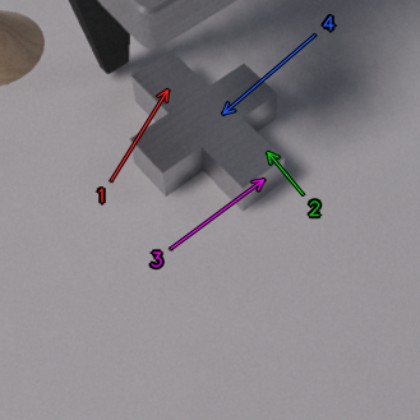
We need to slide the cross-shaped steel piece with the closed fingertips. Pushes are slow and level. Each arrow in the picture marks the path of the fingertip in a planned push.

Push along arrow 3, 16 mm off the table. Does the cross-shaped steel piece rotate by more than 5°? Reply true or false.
true
